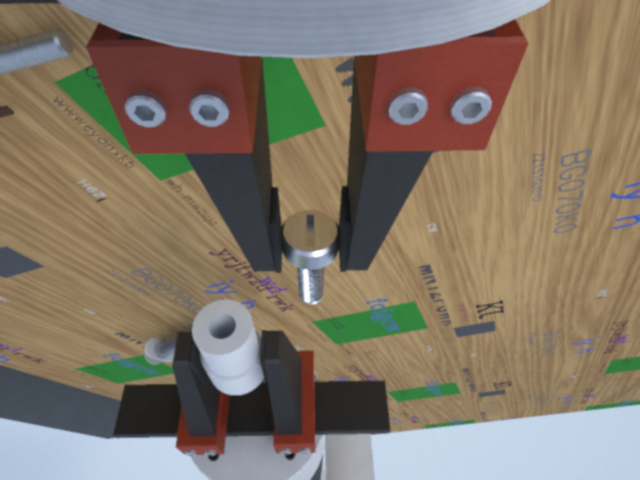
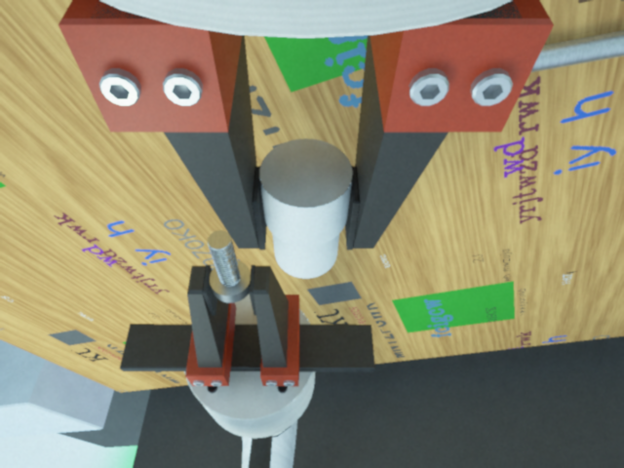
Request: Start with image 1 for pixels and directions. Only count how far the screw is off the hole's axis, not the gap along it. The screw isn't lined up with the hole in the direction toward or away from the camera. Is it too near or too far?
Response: Too far
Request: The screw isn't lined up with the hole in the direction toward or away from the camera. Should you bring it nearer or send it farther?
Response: Nearer
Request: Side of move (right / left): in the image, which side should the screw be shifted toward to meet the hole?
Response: Left
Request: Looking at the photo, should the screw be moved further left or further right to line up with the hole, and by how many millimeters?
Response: Further left, 29 mm
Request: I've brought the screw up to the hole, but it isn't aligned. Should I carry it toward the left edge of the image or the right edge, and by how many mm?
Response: The left edge, 29 mm
